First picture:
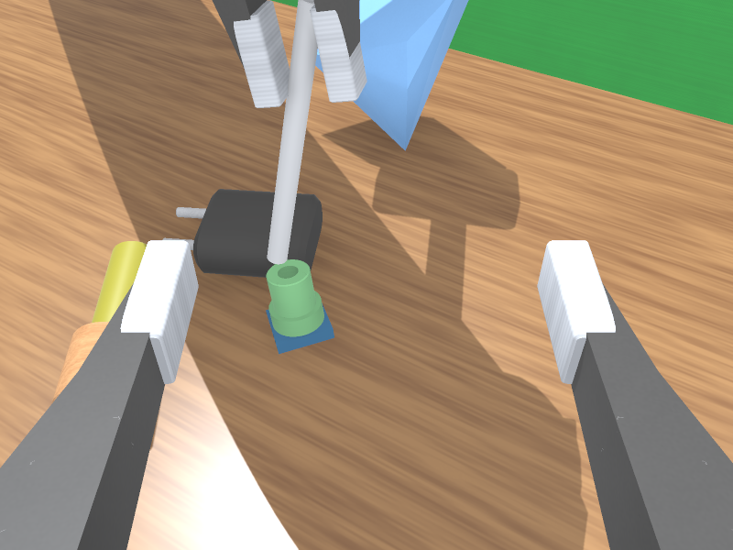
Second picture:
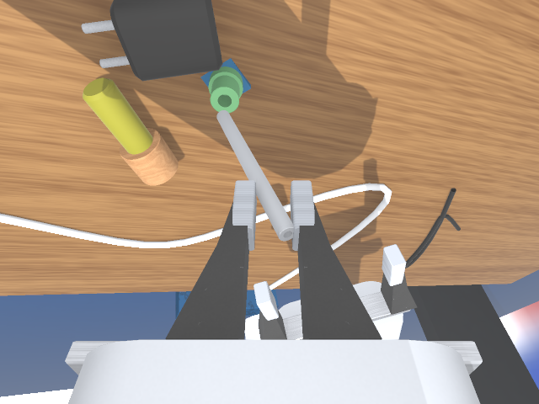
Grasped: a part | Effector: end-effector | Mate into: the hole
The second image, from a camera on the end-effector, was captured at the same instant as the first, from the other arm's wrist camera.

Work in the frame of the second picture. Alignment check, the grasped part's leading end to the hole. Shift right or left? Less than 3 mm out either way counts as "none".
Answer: none
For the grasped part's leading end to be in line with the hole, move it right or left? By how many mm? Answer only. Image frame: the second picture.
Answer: 0 mm
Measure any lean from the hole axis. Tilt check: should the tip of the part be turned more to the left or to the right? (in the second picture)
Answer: right
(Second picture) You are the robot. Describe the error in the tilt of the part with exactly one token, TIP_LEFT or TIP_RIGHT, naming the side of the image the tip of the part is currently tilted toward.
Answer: TIP_LEFT
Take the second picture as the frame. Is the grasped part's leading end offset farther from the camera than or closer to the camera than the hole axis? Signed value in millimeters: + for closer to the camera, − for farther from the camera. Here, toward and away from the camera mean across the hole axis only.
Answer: -4
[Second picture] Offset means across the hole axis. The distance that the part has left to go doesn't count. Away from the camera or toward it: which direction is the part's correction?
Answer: Toward the camera.
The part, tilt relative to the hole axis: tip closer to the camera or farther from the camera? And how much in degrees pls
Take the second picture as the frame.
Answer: 4° farther
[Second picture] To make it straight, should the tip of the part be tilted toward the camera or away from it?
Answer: The tip should be tilted 4° toward the camera.
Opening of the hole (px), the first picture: (287, 271)
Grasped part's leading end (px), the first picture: (277, 257)
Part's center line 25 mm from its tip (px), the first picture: (284, 201)
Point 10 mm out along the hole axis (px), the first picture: (283, 250)
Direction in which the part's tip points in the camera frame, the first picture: [-0.18, 0.75, 0.64]
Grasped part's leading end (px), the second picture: (223, 116)
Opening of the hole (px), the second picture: (224, 100)
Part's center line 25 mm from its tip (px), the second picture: (235, 139)
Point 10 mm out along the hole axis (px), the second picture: (224, 109)
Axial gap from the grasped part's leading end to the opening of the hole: 10 mm
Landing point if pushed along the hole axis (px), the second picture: (223, 107)
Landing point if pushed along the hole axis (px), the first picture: (282, 278)
